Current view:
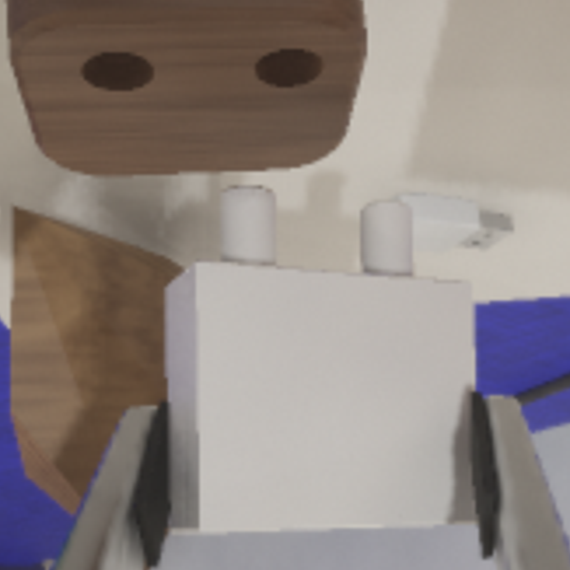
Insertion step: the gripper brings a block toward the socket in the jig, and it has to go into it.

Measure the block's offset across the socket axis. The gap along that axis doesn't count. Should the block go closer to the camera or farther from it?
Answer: Closer
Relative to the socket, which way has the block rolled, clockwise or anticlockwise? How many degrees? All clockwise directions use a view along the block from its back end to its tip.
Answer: 15.7° clockwise
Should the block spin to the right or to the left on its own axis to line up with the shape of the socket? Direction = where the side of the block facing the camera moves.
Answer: Left
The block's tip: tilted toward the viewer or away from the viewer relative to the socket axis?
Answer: Toward
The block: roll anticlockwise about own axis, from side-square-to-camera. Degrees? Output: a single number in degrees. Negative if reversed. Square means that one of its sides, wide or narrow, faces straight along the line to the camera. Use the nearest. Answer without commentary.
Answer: -22.5
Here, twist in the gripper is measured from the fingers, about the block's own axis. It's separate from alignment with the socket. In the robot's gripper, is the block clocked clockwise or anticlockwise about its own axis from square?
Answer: Clockwise
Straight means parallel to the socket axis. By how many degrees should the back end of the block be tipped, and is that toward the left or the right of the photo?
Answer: 4.8°, toward the right.
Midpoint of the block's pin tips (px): (318, 199)
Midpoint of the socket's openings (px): (204, 70)
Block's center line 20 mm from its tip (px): (322, 335)
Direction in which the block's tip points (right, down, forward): [-0.03, -1.00, 0.08]
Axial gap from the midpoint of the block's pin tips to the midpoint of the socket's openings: 9.6 mm
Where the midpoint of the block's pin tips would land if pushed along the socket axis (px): (311, 139)
